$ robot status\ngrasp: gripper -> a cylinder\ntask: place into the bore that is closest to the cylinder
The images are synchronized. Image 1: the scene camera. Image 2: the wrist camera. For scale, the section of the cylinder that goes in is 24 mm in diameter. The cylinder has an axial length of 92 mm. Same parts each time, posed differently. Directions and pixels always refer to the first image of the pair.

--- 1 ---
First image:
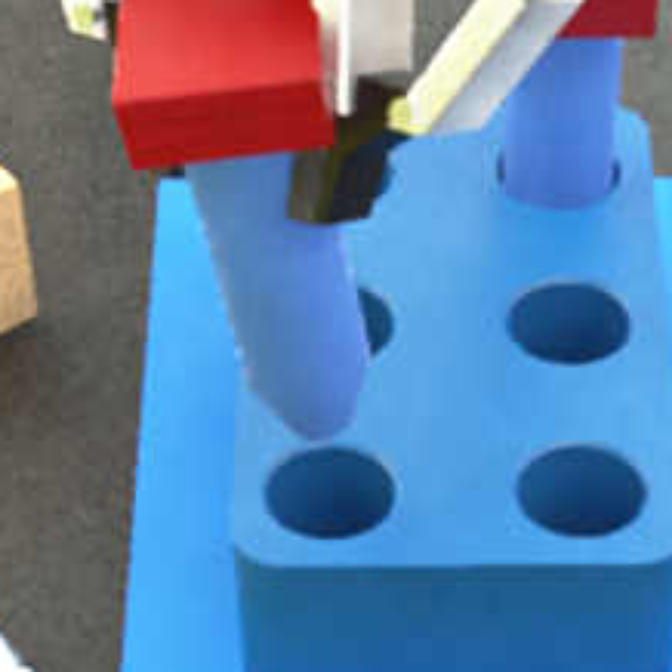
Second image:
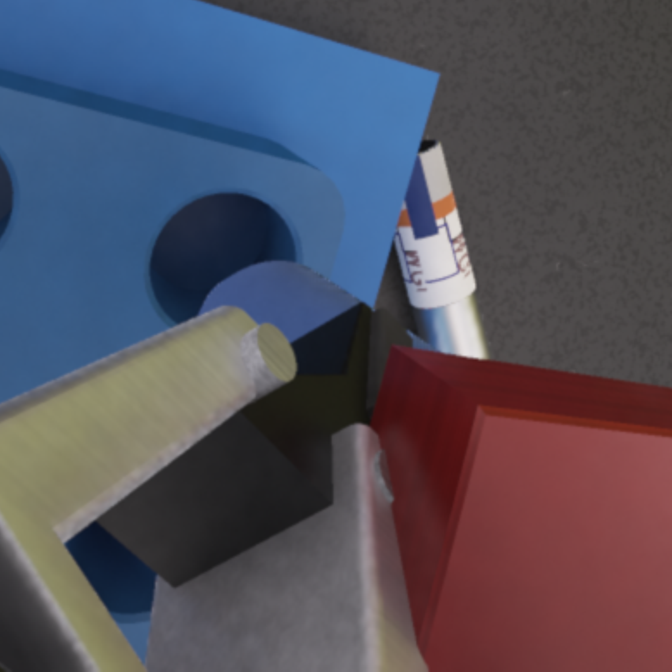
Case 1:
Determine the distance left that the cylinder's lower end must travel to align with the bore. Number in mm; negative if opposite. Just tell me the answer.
-1

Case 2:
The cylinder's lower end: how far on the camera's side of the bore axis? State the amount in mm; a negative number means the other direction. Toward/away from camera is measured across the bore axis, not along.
-4

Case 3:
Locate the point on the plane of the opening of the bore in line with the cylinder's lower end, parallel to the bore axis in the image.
(323, 475)

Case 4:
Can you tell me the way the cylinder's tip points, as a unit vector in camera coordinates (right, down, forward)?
[0.13, 0.58, 0.81]

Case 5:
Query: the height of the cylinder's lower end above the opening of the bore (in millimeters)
16 mm

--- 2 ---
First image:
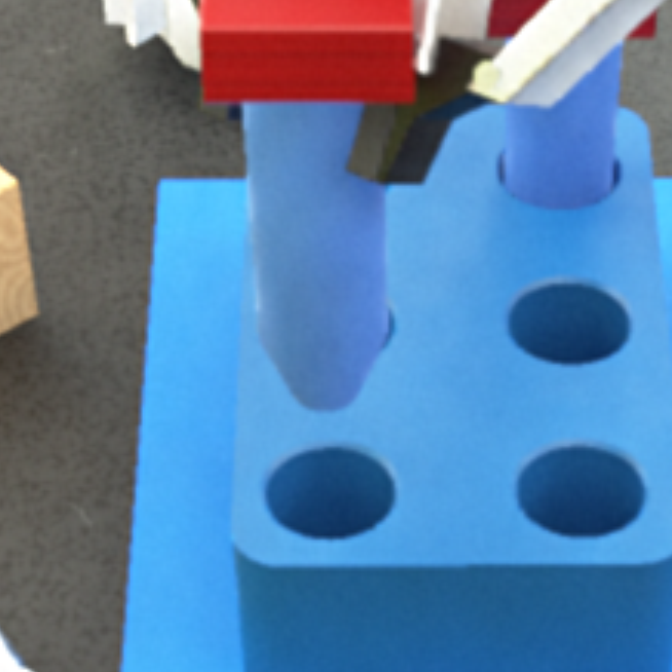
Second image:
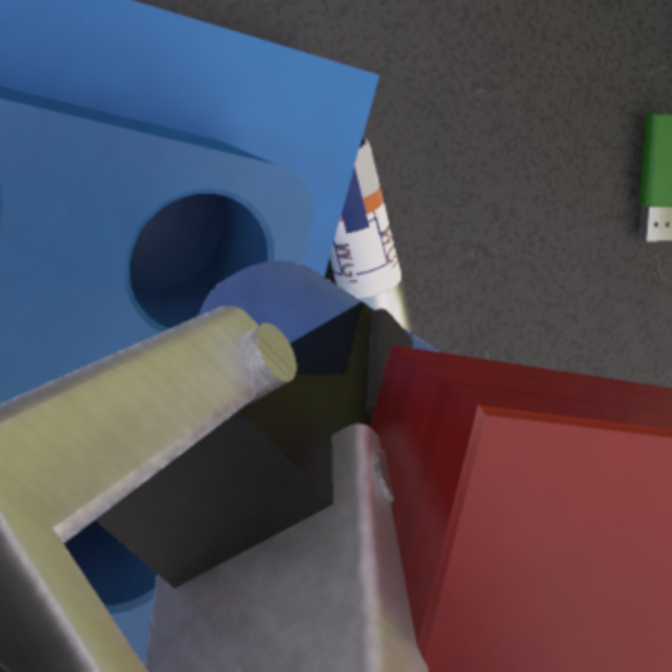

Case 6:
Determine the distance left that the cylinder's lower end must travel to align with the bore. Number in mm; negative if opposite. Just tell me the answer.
0

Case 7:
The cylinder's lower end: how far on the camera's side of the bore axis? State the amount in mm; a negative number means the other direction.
-2

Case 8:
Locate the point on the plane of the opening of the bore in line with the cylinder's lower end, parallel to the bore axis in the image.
(329, 480)

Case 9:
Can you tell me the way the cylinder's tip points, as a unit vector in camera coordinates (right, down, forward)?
[-0.02, 0.62, 0.79]

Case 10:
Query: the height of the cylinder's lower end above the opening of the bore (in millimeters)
24 mm

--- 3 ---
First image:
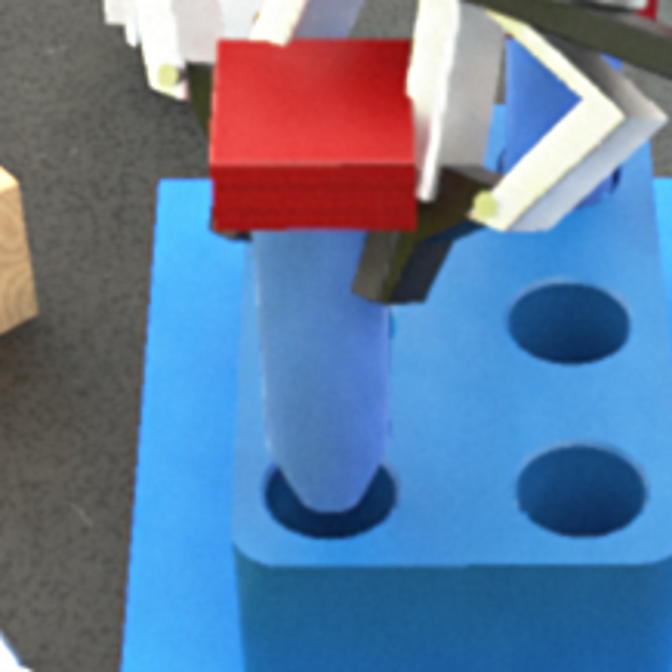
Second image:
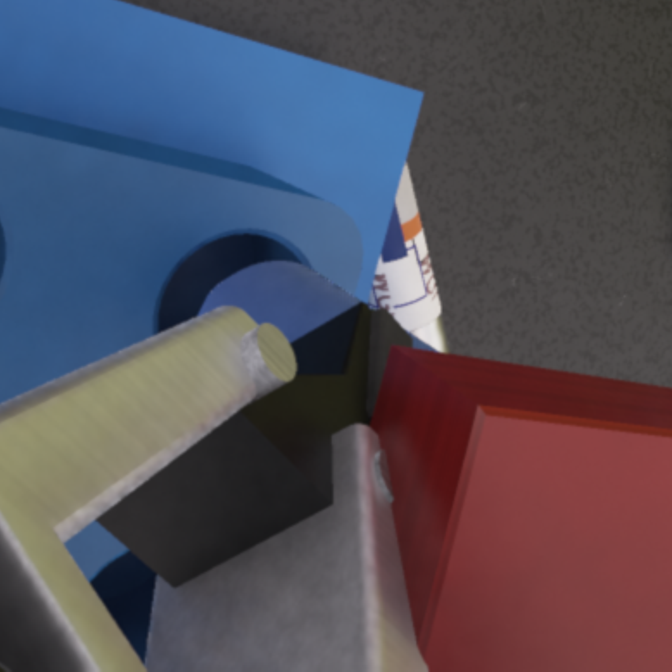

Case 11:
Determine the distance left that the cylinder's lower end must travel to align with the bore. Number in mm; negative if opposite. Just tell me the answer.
0

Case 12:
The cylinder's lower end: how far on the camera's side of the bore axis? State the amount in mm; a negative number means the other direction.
0

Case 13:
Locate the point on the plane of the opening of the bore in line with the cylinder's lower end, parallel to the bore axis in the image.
(330, 489)

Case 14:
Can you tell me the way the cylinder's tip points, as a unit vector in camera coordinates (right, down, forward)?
[-0.02, 0.62, 0.79]

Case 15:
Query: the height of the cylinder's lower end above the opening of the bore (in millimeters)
0 mm

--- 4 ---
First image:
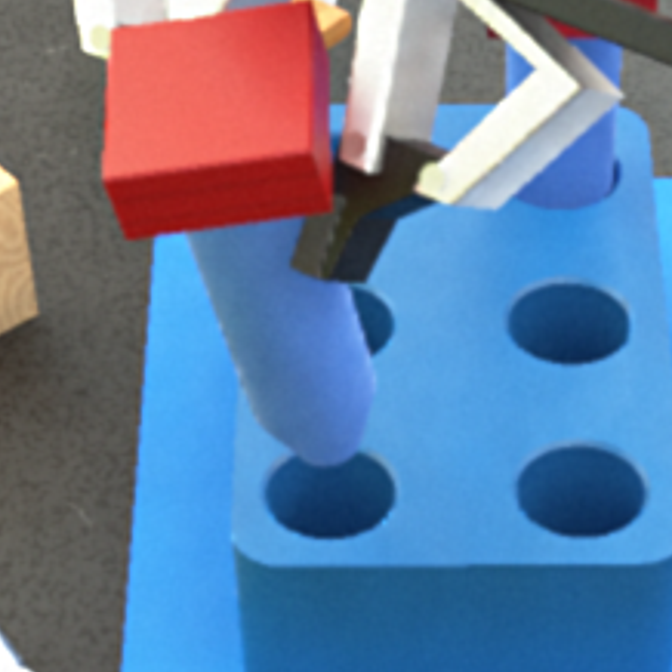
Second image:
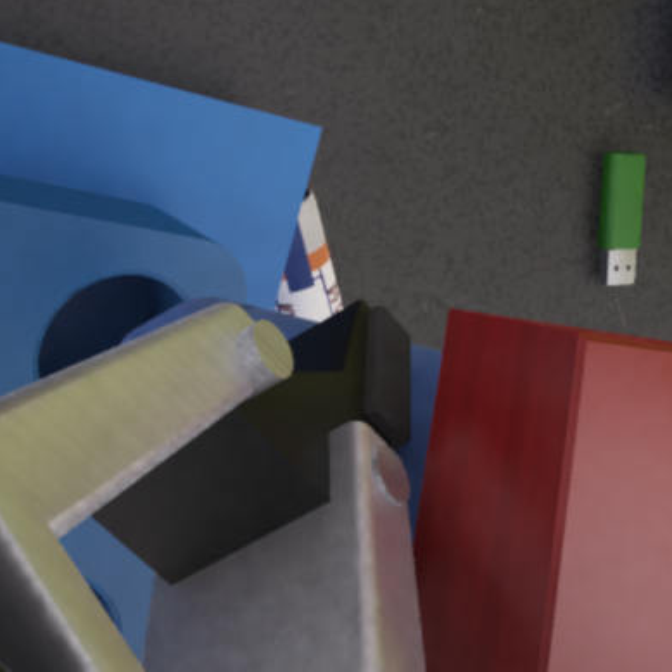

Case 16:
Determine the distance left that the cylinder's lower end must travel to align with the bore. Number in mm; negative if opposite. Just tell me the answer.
0

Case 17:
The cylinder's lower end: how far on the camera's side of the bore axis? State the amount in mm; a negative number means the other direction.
3

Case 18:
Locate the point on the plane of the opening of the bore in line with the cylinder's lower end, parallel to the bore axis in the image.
(331, 498)

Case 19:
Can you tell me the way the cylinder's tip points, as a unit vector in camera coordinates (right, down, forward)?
[0.15, 0.49, 0.86]

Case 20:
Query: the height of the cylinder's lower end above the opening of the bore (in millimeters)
16 mm

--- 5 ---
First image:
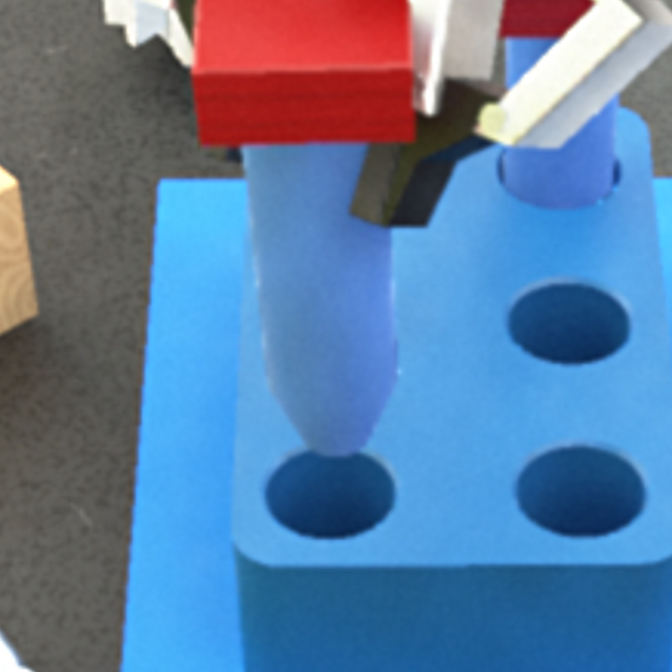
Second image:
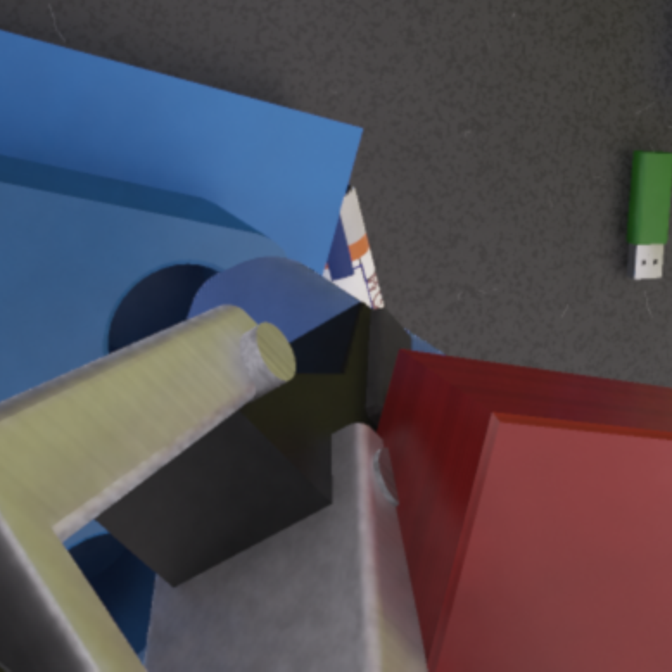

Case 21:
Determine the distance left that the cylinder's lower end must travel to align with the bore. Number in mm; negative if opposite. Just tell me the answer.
2

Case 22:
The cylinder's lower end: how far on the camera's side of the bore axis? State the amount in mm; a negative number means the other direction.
12

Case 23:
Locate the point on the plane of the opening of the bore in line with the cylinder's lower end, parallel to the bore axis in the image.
(340, 532)

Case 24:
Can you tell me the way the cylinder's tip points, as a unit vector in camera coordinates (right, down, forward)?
[0.01, 0.62, 0.78]

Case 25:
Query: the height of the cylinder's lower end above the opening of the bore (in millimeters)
26 mm
